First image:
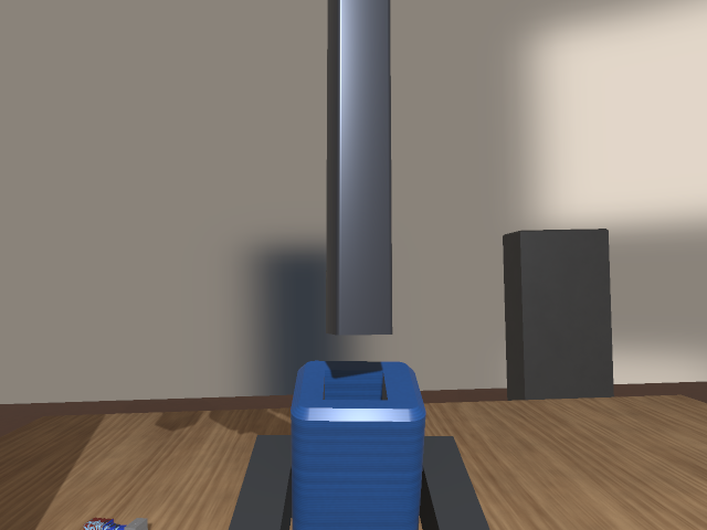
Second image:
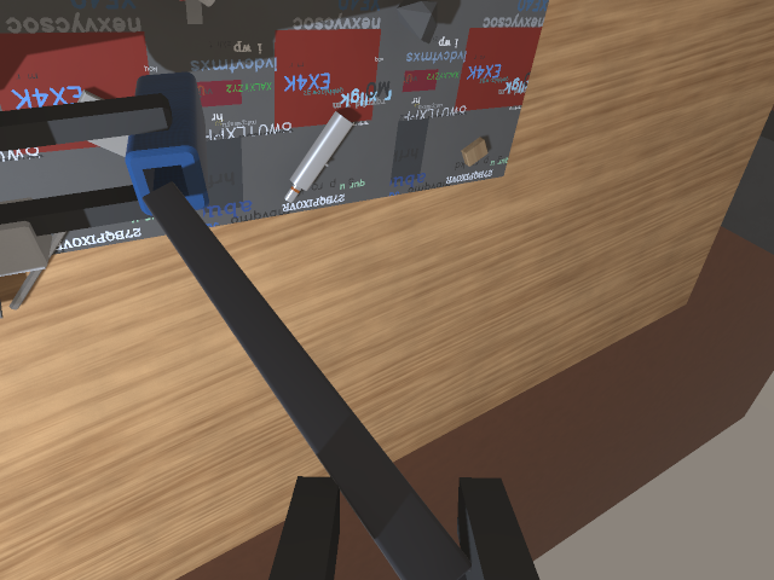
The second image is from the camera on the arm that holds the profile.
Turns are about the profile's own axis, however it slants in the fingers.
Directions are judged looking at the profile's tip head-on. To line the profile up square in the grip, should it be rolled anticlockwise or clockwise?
anticlockwise
